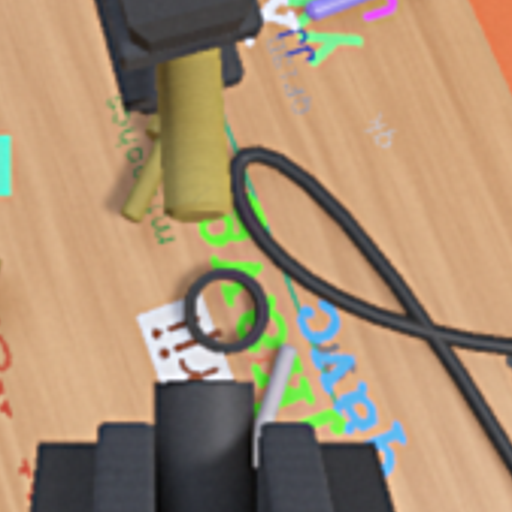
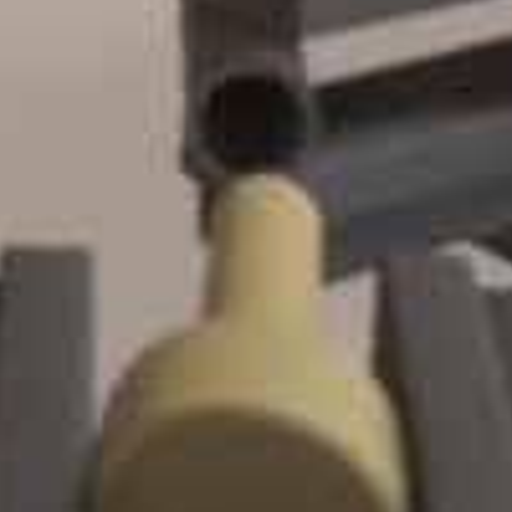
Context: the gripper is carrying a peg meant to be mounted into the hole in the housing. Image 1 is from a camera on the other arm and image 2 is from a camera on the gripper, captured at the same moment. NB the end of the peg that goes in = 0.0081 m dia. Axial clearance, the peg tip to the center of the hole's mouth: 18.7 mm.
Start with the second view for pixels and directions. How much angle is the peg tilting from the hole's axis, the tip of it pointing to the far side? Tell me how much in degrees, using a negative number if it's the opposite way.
-2
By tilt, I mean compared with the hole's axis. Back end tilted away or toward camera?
away
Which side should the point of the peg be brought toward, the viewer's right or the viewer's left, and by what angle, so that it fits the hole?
The viewer's left, 6°
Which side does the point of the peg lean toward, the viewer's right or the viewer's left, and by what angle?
The viewer's right, 6°
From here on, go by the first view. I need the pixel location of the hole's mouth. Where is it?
(203, 381)
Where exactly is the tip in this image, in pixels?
(198, 216)
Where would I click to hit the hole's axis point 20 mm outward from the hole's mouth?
(201, 205)
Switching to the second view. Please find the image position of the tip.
(266, 220)
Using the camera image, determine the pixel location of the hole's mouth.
(252, 125)
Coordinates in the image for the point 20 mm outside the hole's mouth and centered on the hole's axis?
(267, 223)
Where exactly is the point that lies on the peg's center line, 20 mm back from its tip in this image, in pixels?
(255, 363)
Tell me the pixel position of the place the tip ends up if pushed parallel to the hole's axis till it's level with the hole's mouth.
(252, 128)
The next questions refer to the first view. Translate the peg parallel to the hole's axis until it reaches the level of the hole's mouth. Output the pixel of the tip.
(200, 381)
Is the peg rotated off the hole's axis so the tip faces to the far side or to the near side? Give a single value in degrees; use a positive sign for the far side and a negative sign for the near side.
-5
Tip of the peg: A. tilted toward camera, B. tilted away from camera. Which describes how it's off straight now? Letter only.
A
